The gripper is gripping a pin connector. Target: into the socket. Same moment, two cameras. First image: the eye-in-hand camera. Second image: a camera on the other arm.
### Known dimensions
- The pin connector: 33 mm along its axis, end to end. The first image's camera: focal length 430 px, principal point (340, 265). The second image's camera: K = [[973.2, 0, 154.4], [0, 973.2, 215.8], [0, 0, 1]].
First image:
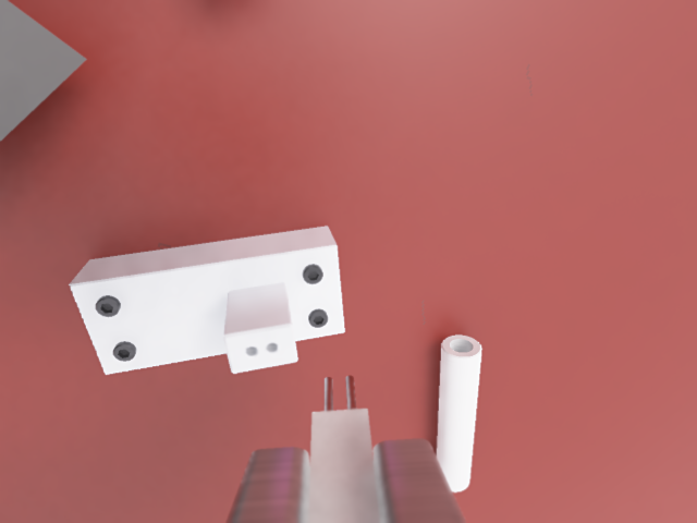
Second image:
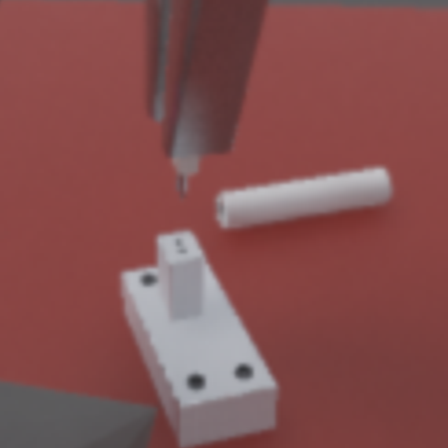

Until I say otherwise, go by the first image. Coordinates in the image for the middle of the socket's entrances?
(261, 350)
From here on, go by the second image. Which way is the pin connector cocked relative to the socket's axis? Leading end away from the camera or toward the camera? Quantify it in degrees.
Away, 8 degrees
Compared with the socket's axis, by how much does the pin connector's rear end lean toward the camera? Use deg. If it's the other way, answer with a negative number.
8
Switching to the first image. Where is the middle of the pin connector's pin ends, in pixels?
(339, 379)
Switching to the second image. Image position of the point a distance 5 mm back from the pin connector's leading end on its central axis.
(182, 175)
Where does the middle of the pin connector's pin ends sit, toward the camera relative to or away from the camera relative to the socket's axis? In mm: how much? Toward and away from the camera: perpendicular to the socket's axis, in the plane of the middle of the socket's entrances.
Away, 12.5 mm
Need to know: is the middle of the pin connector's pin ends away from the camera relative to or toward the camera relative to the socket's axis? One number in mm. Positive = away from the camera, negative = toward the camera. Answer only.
12.5
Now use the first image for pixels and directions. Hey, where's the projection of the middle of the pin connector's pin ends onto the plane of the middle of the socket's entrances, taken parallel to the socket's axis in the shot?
(332, 354)
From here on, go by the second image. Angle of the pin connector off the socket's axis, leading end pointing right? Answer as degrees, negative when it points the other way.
-6
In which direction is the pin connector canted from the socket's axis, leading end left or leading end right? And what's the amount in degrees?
Left, 6 degrees
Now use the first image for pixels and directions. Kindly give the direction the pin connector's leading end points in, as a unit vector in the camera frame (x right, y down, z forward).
[-0.03, -0.49, 0.87]
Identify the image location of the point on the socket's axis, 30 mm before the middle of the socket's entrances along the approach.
(267, 513)
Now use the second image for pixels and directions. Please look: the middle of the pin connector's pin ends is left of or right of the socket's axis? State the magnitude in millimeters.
Right, 0.3 mm
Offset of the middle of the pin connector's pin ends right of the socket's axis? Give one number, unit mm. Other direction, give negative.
0.3
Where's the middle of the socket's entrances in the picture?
(180, 246)
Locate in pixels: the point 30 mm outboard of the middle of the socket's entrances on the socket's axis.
(177, 125)
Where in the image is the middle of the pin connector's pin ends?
(180, 193)
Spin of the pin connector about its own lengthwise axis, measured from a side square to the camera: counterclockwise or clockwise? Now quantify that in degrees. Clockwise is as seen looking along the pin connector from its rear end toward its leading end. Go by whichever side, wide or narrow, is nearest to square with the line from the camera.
Unclear from this view: somewhere between 18 degrees clockwise and 54 degrees counterclockwise. I'd look again from closer, or from another side.
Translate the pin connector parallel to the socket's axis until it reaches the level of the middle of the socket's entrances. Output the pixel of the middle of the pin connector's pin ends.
(181, 217)
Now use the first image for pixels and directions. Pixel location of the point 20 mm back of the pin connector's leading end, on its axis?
(343, 495)
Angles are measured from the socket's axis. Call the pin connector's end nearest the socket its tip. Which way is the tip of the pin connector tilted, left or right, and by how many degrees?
Right, 9 degrees
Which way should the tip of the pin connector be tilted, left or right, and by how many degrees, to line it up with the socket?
Left, 9 degrees
